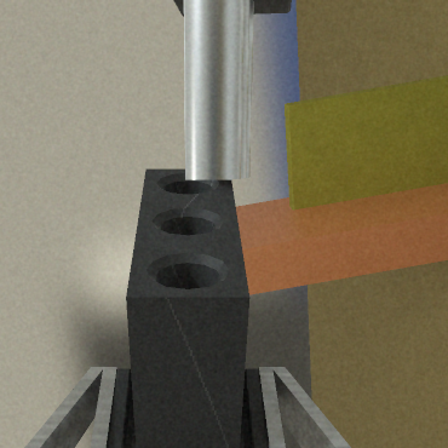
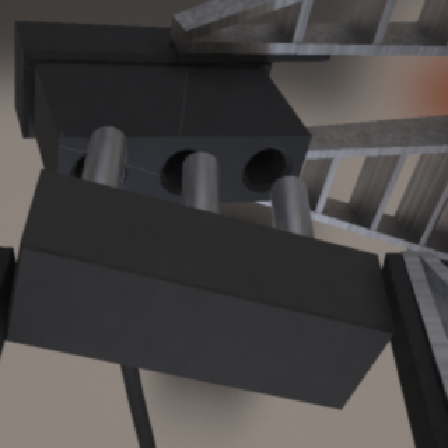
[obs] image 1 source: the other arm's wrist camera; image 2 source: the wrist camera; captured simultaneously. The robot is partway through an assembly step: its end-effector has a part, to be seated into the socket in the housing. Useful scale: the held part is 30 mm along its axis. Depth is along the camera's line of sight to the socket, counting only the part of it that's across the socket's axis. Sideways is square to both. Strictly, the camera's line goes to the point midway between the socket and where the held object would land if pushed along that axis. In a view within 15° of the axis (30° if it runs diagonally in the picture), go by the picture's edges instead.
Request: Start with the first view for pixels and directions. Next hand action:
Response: Tilt the part's tail end 18° toward the camera, pivoting on its leading end. Roll it 7° counterclockwise, as seen from its tail end. Move the part 4 mm left. Then push it straight in.

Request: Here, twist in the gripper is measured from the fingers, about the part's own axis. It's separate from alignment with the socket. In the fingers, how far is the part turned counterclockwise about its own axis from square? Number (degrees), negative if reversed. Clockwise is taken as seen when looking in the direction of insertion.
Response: -16

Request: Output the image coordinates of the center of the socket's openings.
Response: (187, 220)

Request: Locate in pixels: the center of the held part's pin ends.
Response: (222, 178)

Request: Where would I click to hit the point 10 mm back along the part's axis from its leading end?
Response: (223, 68)

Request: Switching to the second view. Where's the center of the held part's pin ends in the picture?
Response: (200, 168)

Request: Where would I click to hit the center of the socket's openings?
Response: (186, 171)

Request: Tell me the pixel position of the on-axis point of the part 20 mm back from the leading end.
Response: (199, 269)

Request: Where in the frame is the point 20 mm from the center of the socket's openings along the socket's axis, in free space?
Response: (234, 268)

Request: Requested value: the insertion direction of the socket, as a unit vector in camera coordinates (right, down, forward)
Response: [-0.30, -0.71, 0.64]

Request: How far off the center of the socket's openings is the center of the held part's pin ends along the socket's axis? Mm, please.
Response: 4 mm

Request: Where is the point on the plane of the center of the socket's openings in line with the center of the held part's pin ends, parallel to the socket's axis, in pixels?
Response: (191, 148)

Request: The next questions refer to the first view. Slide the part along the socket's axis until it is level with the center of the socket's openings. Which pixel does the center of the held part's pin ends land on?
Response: (221, 221)

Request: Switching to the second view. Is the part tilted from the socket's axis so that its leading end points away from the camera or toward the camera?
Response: Away

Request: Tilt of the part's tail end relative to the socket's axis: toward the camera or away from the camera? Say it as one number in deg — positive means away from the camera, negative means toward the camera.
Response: -9
